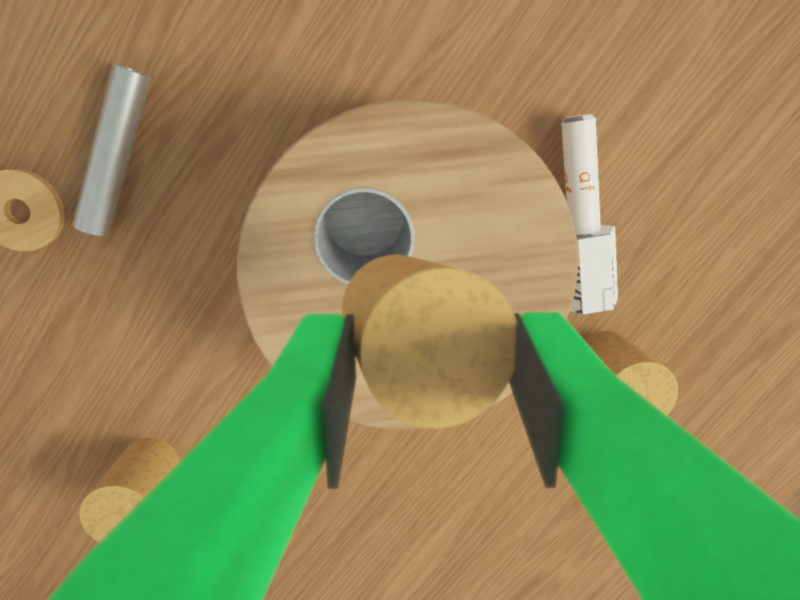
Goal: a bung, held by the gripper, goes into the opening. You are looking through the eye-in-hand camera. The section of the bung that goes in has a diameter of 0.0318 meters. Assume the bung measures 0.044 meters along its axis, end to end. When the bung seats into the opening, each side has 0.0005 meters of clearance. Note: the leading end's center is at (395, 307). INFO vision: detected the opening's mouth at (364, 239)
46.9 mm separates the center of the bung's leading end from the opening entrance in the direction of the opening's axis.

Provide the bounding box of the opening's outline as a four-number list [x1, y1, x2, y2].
[317, 191, 411, 284]
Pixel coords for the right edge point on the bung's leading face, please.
(445, 305)
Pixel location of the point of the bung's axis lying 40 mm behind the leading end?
(436, 344)
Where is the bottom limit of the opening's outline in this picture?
(365, 284)
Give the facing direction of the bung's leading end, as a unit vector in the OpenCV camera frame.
[-0.23, -0.18, 0.96]
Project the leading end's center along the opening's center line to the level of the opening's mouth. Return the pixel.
(388, 265)
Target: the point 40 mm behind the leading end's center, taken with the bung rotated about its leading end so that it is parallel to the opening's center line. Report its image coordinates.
(404, 368)
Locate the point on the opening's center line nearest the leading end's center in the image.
(364, 274)
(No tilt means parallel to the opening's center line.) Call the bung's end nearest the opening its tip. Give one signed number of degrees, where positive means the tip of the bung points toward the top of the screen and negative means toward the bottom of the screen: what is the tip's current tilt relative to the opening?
-7
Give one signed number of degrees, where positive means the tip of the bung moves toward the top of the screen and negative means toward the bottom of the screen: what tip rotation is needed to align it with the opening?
7
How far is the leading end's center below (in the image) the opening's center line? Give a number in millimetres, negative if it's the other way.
10
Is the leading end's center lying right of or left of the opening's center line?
Right
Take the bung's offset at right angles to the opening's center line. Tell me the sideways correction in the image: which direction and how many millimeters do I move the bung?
Left, 8 mm
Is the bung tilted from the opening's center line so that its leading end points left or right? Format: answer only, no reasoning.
Left
